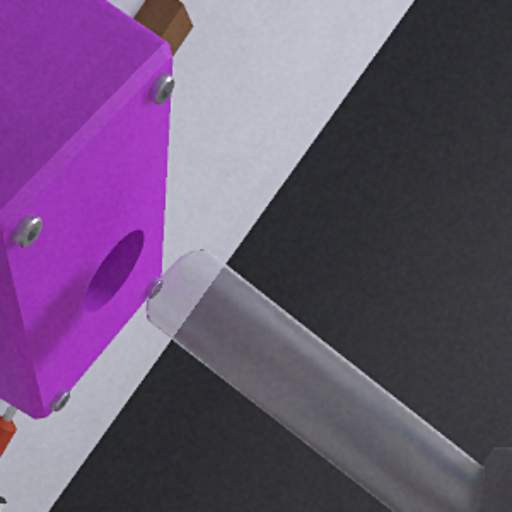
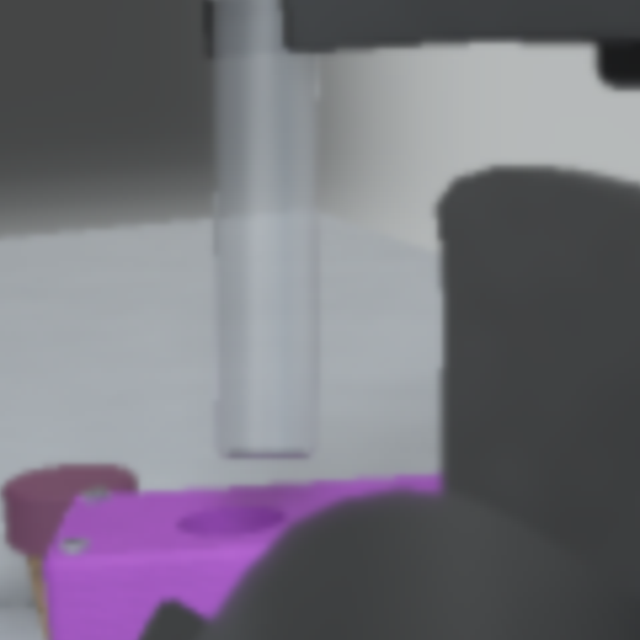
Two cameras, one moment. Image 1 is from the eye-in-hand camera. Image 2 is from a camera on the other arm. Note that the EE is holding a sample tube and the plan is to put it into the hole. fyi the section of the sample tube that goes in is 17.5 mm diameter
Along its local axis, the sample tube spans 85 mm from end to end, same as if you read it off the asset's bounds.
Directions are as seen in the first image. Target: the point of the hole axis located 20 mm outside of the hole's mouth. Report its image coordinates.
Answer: [205, 330]
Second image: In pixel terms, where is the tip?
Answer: [266, 454]
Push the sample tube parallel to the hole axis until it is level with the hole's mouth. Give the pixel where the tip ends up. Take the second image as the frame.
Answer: [271, 521]
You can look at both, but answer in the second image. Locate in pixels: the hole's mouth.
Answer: [231, 520]
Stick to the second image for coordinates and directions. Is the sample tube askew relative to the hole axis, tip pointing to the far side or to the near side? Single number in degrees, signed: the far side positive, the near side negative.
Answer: -7
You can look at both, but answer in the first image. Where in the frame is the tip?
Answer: [175, 283]
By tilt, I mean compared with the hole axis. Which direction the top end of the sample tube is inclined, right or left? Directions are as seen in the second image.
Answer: It is inclined to the right.
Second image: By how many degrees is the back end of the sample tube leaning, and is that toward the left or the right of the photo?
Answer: 4°, toward the right.
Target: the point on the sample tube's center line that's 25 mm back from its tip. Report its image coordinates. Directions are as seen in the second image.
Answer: [266, 307]
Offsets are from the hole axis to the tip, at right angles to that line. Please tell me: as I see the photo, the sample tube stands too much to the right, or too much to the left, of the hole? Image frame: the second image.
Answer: Too much to the right
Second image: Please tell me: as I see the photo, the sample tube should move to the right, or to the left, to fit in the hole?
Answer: To the left
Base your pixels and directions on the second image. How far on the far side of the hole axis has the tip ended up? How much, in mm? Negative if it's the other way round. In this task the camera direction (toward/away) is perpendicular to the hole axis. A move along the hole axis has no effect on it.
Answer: -2
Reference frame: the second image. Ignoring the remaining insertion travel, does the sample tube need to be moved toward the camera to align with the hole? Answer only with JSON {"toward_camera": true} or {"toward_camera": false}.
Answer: {"toward_camera": false}
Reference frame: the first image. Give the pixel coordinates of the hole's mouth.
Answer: [114, 271]
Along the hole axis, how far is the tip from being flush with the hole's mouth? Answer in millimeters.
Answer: 12 mm
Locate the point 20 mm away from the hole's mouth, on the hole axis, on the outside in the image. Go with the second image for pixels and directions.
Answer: [222, 407]
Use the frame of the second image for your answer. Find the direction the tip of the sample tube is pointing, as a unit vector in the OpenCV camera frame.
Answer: [0.00, 1.00, 0.06]
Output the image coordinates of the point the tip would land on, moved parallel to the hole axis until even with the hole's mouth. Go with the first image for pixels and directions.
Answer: [120, 247]
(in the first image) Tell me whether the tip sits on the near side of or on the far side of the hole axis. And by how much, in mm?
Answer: 6 mm to the near side
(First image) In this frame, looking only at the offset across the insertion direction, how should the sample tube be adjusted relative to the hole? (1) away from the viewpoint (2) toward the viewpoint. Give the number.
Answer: 1
